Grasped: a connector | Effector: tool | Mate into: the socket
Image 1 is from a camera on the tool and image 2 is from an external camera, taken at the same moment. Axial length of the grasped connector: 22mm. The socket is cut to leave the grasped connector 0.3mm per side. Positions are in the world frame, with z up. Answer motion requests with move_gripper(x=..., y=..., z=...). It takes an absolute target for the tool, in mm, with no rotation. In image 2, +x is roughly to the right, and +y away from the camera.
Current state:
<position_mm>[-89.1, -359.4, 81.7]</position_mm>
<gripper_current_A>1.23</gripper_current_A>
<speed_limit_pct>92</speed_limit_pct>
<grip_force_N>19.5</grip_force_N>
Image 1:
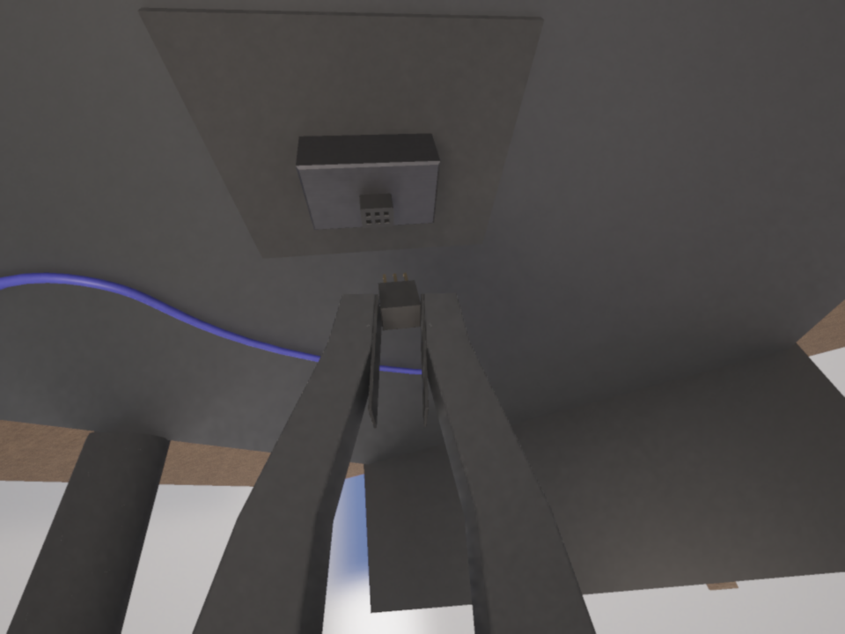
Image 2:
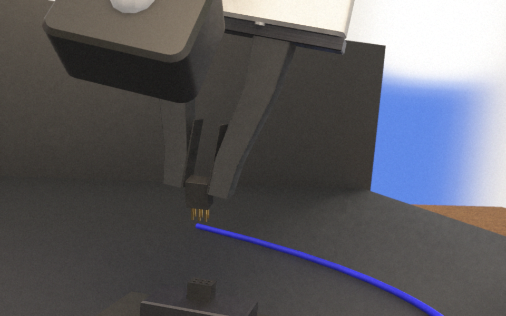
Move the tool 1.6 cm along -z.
move_gripper(x=-89.1, y=-359.4, z=65.7)
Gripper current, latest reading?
1.23 A
